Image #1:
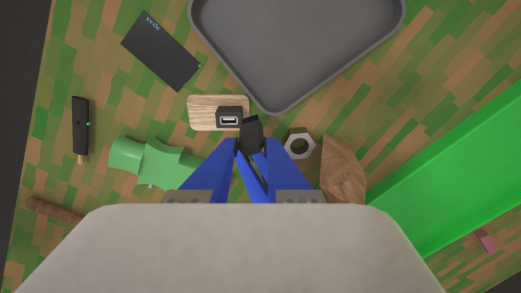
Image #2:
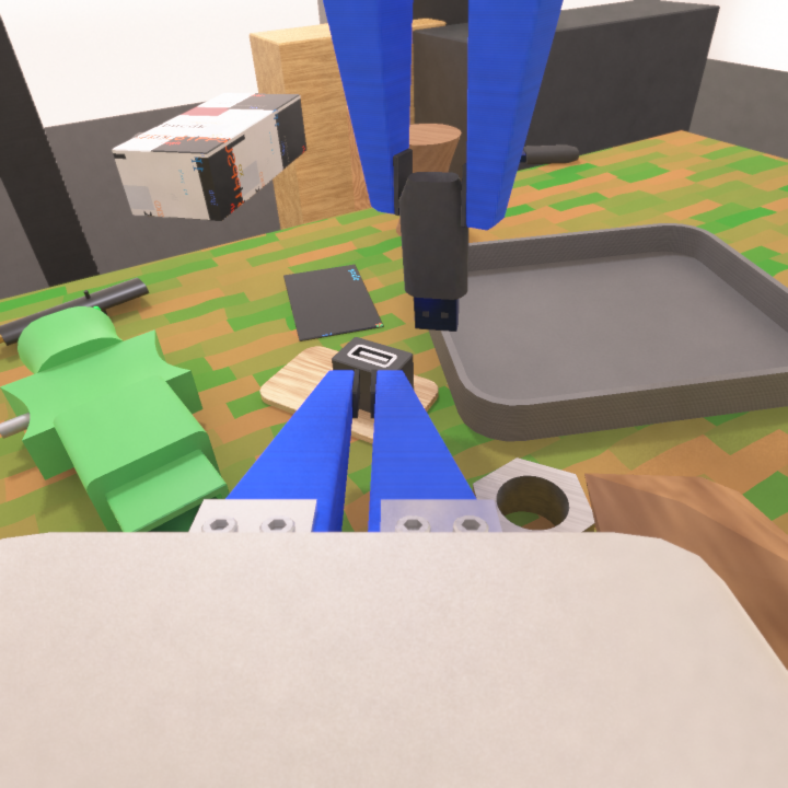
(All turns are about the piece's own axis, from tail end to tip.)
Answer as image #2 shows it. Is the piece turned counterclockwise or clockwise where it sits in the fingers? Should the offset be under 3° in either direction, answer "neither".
Counterclockwise

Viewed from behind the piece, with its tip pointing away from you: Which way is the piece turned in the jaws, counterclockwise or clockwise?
Counterclockwise

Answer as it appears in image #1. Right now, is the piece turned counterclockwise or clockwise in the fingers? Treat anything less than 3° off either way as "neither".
Counterclockwise
